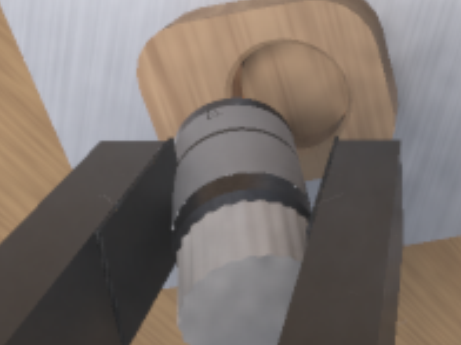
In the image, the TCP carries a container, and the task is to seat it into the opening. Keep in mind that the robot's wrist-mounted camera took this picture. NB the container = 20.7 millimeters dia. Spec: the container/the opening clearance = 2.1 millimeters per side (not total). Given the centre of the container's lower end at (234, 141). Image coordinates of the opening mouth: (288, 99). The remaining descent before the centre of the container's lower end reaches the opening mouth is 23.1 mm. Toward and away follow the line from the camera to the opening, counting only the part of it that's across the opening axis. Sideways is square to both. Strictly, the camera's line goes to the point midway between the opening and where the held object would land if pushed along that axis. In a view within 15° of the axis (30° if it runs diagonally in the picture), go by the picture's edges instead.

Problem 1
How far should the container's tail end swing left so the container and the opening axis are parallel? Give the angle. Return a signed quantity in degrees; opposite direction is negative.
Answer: 20
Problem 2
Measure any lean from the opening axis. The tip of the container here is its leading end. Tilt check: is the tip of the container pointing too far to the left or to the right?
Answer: left
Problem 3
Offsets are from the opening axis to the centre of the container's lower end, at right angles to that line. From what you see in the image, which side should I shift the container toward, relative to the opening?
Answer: The right
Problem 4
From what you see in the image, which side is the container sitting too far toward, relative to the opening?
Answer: The left
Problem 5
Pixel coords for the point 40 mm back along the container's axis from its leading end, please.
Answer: (253, 290)
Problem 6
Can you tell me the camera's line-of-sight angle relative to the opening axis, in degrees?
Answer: 24°
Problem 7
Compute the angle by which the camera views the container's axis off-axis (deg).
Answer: 32°
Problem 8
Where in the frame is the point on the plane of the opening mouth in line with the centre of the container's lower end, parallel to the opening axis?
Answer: (263, 98)
